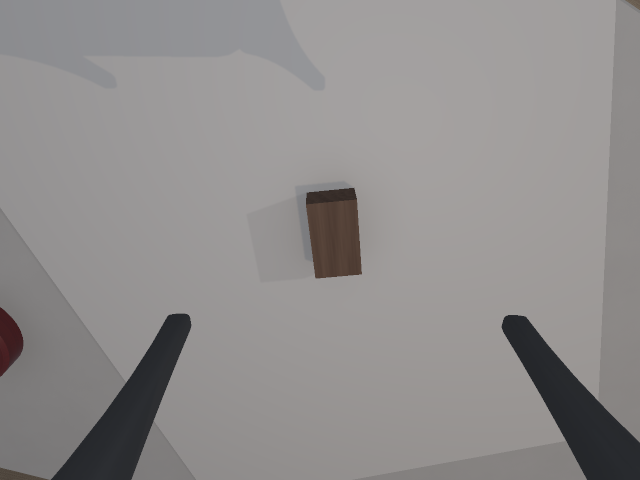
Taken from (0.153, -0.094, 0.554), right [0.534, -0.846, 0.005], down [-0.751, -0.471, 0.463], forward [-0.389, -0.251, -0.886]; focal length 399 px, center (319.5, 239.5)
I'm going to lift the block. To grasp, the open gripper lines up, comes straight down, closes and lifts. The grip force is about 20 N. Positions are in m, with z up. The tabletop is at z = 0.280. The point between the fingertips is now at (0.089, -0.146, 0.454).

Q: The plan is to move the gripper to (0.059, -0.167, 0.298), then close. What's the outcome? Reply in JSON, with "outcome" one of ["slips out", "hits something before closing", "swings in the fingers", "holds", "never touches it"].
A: {"outcome": "holds"}

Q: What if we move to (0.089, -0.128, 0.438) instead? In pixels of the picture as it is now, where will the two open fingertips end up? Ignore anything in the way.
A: (156, 270) and (447, 272)

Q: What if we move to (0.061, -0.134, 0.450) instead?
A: (129, 354) and (416, 355)

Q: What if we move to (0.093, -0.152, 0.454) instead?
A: (216, 321) and (527, 322)

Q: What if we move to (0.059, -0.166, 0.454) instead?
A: (210, 400) and (486, 401)

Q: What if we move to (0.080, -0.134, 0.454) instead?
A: (146, 326) and (456, 327)

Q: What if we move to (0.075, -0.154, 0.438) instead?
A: (208, 328) and (474, 329)

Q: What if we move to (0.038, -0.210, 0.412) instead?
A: (292, 390) and (489, 390)

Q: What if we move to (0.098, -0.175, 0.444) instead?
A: (287, 319) and (570, 321)
